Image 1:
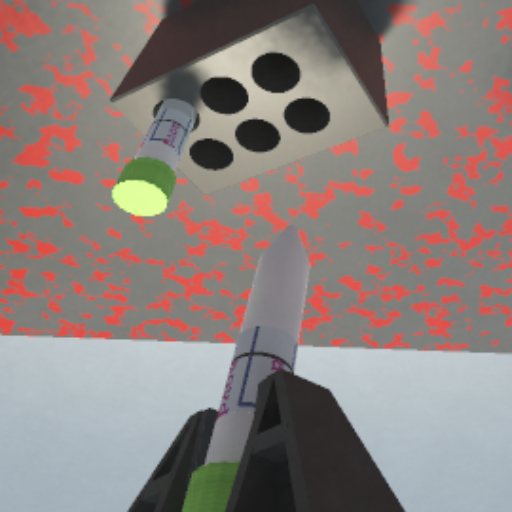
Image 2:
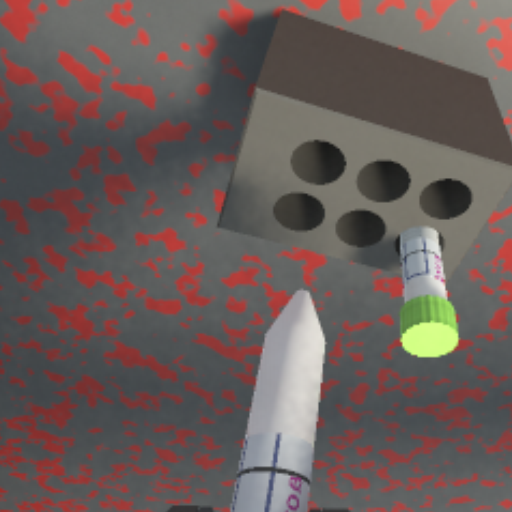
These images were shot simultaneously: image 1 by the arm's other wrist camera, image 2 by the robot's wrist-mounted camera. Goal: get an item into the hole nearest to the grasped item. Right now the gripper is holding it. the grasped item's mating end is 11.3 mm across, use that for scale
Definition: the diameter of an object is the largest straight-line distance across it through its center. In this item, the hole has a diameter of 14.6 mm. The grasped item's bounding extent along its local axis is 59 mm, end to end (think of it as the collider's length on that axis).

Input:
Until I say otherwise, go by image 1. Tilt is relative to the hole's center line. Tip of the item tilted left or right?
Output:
Right
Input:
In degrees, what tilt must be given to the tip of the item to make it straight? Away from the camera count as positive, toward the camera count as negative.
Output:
-6°
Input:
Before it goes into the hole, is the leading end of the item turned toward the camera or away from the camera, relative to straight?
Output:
away
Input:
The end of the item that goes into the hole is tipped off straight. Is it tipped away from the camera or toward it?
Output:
away
